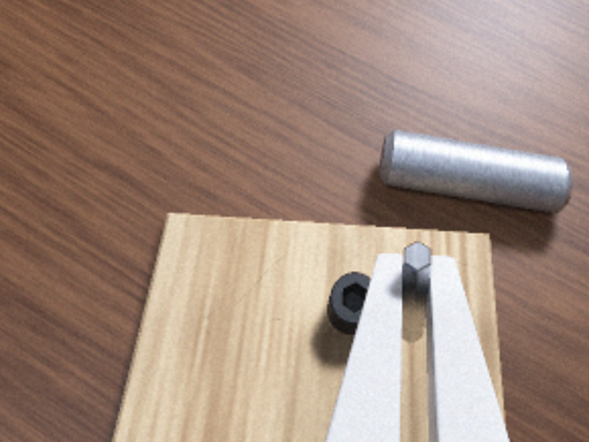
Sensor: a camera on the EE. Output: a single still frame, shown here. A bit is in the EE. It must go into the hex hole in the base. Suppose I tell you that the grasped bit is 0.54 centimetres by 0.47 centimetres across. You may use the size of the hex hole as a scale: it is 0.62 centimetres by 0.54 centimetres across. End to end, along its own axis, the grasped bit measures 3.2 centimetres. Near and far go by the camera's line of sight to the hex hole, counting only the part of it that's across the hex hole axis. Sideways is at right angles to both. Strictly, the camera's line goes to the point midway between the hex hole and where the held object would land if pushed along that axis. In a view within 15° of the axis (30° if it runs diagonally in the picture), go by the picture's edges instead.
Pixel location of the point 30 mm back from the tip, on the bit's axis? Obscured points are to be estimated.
(417, 261)

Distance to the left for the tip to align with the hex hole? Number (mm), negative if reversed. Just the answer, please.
+12.9

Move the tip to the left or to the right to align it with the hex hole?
Left

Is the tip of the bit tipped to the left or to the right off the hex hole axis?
Right

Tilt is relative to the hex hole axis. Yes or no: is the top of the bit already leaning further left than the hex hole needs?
yes

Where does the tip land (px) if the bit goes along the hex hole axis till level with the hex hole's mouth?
(404, 340)

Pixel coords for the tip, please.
(410, 330)

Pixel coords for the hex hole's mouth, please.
(355, 297)

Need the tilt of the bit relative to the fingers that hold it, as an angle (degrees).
65°

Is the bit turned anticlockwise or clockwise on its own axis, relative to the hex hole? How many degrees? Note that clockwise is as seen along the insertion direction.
Clockwise, 1°

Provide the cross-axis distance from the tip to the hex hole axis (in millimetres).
13.1 mm
